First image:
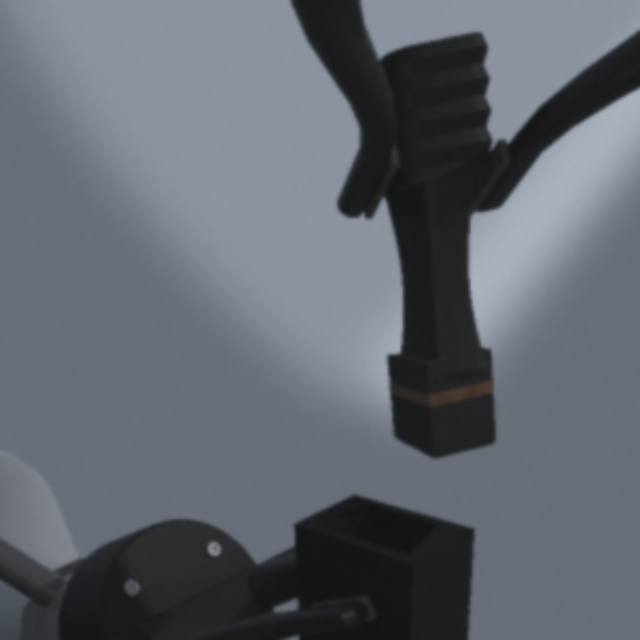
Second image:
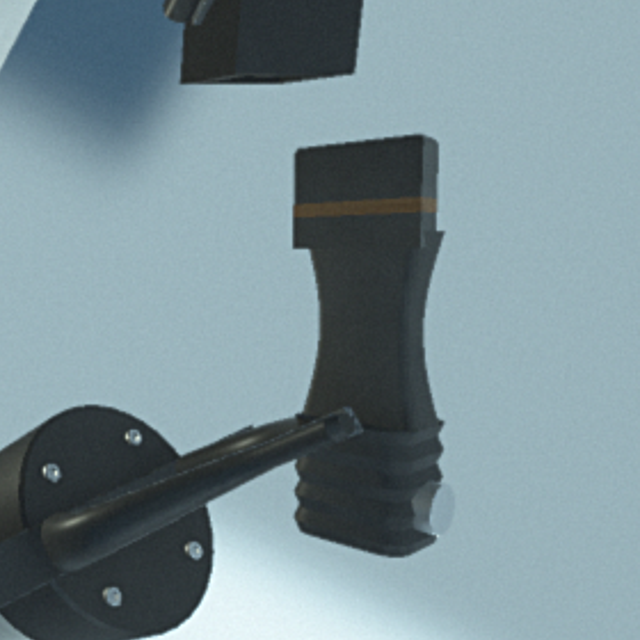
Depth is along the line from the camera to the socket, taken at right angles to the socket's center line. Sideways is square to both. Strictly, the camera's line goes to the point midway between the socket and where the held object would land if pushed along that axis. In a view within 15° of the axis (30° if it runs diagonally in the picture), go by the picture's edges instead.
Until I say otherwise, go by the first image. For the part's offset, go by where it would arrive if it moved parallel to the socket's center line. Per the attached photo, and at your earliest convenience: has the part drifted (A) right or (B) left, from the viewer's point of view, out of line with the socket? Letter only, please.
A

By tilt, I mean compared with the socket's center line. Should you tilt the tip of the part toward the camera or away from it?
away

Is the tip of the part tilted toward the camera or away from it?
toward

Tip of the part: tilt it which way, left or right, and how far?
5° to the left

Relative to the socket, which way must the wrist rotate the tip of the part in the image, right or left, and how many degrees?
Left, 5 degrees

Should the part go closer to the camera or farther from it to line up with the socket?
Closer

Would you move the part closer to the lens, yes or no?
Yes

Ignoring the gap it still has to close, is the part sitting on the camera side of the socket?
No
